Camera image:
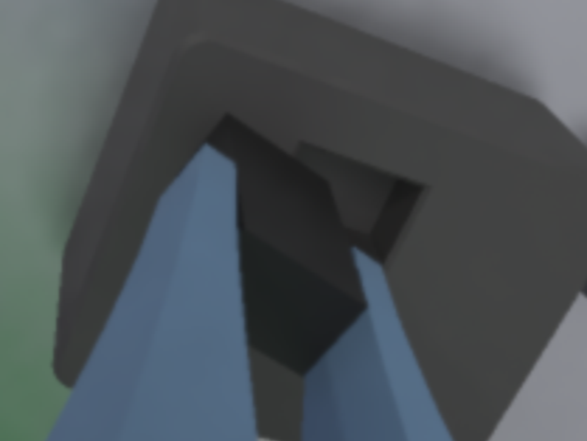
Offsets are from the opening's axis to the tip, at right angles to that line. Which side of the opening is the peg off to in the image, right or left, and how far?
Left, 13.4 mm
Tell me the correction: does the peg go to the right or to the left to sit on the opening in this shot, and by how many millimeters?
To the right, 13.4 millimeters
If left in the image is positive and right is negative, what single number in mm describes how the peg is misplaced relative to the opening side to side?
+13.4 mm
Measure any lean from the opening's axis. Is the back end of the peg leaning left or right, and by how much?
Left, 2°
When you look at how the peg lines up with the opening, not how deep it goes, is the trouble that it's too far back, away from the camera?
No
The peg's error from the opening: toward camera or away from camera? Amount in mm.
Toward camera, 14.2 mm.
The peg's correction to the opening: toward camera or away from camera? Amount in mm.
Away from camera, 14.2 mm.
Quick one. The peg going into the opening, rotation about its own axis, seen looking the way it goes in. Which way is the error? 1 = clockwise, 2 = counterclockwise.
1
